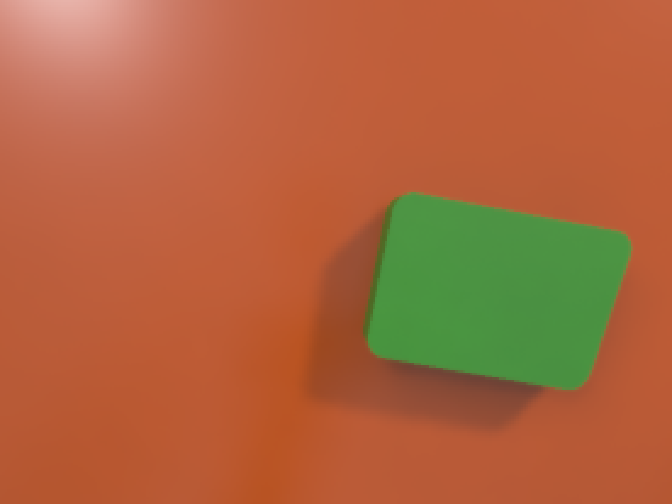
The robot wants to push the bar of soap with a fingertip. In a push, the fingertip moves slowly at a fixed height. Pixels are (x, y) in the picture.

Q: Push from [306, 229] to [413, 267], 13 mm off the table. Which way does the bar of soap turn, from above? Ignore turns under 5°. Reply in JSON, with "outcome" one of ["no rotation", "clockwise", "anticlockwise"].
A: {"outcome": "no rotation"}
